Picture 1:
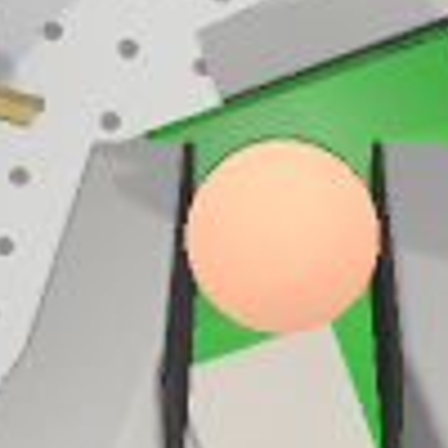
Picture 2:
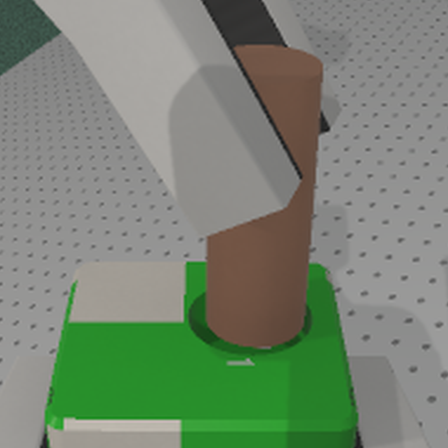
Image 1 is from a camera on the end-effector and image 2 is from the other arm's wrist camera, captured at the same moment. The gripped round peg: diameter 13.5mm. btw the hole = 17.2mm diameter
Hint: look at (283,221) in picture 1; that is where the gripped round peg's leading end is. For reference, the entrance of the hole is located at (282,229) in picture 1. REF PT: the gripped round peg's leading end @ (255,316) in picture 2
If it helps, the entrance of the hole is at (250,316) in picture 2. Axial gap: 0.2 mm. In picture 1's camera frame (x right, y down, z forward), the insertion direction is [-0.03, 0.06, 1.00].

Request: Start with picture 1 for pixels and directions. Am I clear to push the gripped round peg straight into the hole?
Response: Yes. It's lined up and straight, so guide it straight in.
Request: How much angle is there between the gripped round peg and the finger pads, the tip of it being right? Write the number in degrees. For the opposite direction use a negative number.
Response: 0
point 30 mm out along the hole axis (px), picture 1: (282,244)
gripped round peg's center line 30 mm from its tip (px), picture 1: (282,234)
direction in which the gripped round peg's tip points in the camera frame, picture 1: [-0.03, 0.06, 1.00]
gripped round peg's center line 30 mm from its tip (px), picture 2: (263,113)
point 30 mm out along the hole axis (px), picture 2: (257,113)
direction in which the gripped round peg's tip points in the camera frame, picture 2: [0.00, 0.80, 0.59]
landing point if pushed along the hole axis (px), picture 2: (255,317)
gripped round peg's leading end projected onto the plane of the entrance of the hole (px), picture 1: (283,221)
